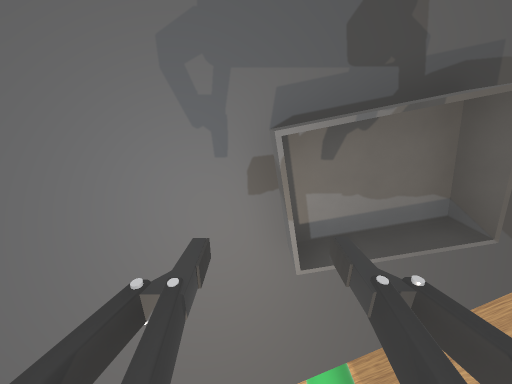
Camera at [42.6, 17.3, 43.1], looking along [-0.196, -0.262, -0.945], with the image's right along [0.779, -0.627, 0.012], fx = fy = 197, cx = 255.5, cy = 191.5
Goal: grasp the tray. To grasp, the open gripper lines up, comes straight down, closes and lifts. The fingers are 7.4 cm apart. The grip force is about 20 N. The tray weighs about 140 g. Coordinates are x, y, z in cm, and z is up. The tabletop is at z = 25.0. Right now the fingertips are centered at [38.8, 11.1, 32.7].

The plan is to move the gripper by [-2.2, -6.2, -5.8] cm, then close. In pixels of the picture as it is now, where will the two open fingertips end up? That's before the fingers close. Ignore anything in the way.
[248, 266] and [322, 265]

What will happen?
The fingers miss it, and close on air.

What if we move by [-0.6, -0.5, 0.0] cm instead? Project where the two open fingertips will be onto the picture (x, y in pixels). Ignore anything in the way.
[208, 257] and [326, 256]

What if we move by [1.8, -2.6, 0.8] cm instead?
[259, 266] and [383, 265]

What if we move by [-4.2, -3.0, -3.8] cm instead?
[207, 270] and [291, 269]
